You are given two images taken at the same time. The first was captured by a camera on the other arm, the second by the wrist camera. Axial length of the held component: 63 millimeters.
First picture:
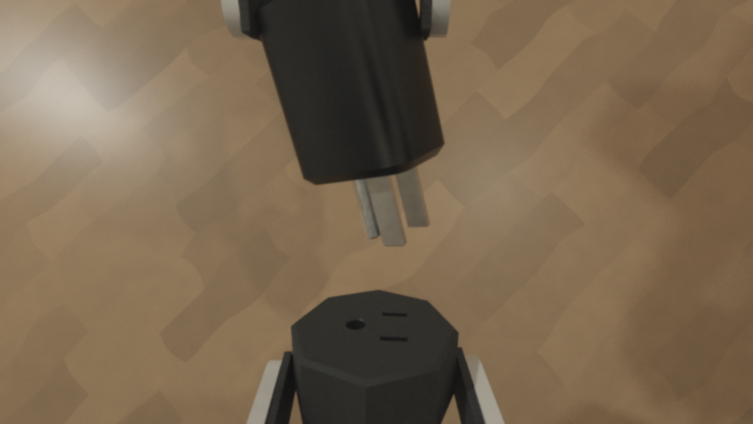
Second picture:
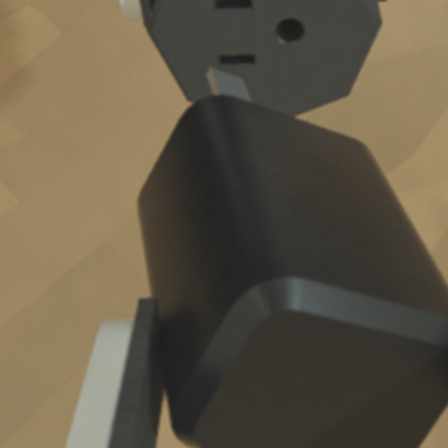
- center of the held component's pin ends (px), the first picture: (391, 236)
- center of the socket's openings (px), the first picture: (376, 324)
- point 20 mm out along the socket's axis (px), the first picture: (376, 258)
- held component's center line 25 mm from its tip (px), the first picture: (368, 145)
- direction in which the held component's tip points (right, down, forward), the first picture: [0.25, 0.94, 0.25]
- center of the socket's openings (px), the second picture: (260, 32)
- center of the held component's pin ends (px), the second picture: (233, 114)
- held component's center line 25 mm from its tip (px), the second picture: (264, 200)
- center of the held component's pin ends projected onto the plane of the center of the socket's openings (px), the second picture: (240, 44)
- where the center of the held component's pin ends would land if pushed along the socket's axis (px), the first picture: (391, 320)
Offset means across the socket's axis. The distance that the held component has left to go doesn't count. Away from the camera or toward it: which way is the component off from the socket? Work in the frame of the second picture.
away
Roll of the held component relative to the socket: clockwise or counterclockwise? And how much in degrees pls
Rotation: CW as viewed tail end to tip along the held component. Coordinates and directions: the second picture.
31 degrees clockwise
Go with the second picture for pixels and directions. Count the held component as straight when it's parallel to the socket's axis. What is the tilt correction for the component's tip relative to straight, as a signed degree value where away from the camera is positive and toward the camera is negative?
-3°
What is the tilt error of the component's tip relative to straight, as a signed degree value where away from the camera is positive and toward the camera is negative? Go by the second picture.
+3°
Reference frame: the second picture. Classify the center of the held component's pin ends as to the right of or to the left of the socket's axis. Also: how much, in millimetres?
3.8 mm left
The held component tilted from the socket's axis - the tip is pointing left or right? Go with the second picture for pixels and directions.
left
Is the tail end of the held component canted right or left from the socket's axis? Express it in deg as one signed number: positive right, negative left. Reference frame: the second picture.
+14
